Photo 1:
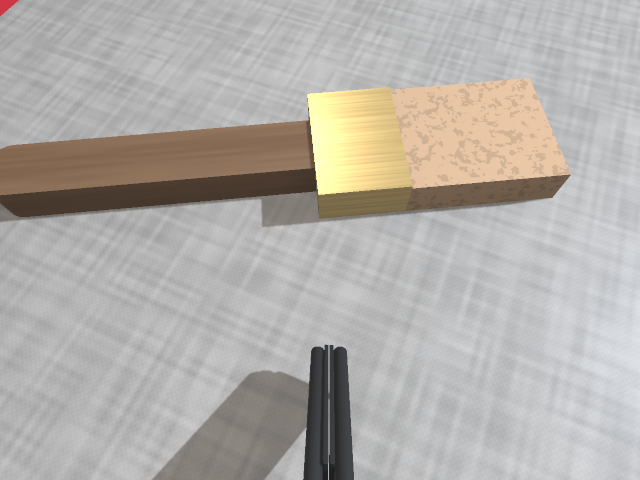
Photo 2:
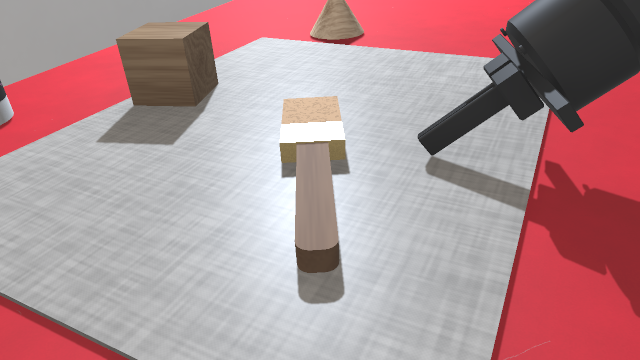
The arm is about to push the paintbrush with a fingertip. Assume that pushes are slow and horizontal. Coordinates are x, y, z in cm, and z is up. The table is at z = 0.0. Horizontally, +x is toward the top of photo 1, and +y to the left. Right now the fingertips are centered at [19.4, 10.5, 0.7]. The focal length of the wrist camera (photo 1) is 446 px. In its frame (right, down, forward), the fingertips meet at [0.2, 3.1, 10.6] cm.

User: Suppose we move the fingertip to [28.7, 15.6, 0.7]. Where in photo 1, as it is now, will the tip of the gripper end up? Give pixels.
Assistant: [175, 85]

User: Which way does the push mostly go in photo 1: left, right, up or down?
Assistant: up

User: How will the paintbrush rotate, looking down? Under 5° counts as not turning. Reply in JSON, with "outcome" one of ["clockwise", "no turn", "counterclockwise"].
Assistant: {"outcome": "clockwise"}

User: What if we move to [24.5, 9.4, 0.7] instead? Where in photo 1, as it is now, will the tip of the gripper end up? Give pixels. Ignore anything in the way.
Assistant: [366, 190]

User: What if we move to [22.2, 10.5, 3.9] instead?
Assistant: [327, 194]

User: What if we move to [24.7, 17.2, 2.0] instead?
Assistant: [78, 159]
